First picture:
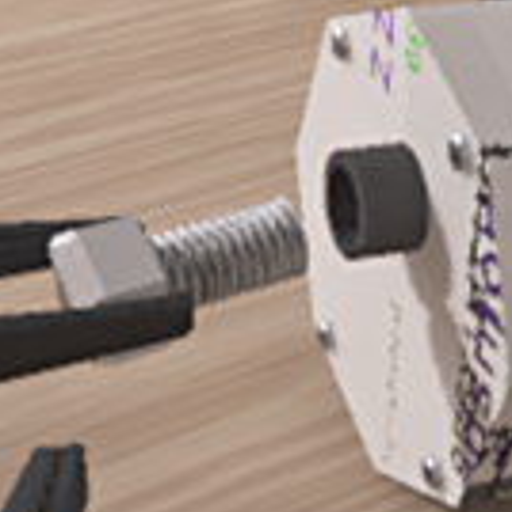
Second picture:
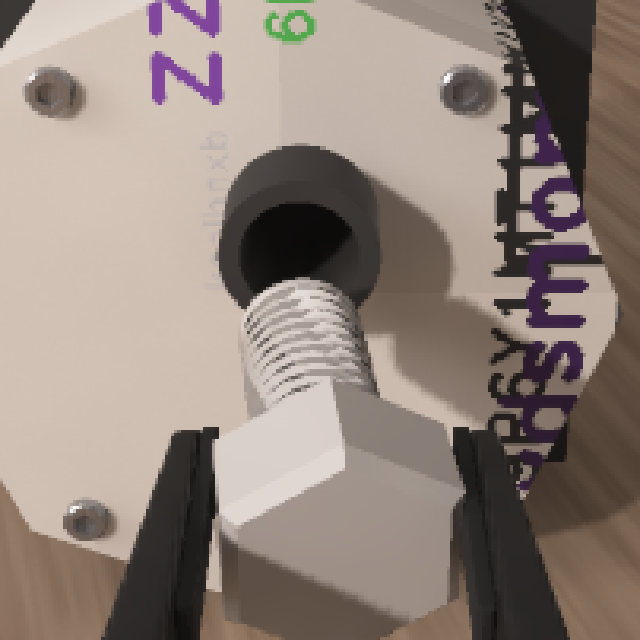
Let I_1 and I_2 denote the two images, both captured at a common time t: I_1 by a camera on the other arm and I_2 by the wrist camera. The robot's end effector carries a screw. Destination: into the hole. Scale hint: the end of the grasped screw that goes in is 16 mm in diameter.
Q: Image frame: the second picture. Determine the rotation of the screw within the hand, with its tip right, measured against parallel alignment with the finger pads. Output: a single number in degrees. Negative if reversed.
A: -7
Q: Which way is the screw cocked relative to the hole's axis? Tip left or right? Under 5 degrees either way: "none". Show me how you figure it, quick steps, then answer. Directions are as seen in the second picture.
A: Tip at (299, 328)
30 mm back along its center line: (327, 478)
If it were straight, that would be at (293, 458)
The difference has a component of 35.9 px right
At about 9.1 px/mm, that's 35.9 / 9.1 = 3.9 mm
Its rear end leans asin(3.9 / 30) = 7° that way, so its tip points left
Answer: left
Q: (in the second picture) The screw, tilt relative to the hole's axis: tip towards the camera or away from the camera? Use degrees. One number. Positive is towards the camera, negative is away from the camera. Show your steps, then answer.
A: If it were straight, the screw would be seen about 28° from end-on
It's seen about 34° from end-on
Its rear end leans 34 - 28 = 6° away from the camera, so its tip points towards the camera
Answer: +6
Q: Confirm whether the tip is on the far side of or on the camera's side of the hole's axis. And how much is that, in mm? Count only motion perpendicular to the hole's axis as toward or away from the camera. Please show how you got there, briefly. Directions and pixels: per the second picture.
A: The second picture: tip at (299, 328), hole at (299, 257)
The first picture: tip at (292, 237), hole at (343, 205)
Let g be the gap along the axis, d the offset away from the second picture's camera, and s the offset to the right in the second picture
s ≈ 0.5 mm
In the second picture it looks 9.1 mm out along the axis: 0.43 g + 0.9 d = 9.1
In the first picture it looks 10.4 mm out along the axis: 0.93 g + 0.19 d - 0.31 s = 10.4
Solving: g = 10.3 mm, d = 5.2 mm
Answer: 5.2 mm to the far side
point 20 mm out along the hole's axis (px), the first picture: (243, 219)
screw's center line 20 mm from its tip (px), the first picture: (196, 266)
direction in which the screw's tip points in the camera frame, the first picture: [0.86, -0.26, 0.45]
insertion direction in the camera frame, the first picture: [0.91, -0.12, 0.39]
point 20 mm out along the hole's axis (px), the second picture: (295, 328)
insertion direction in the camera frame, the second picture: [0.00, -0.39, 0.92]
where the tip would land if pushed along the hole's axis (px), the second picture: (301, 292)
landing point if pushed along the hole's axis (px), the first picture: (342, 229)
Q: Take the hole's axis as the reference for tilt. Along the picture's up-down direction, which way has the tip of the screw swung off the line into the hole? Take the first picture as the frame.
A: Upward
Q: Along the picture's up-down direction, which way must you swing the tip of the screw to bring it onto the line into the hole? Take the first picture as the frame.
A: Downward
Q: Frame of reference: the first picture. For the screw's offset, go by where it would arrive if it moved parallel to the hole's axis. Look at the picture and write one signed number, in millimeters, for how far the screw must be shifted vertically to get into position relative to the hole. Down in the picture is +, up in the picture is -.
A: -4.6 mm
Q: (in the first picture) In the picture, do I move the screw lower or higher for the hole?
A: Move it higher in the picture.
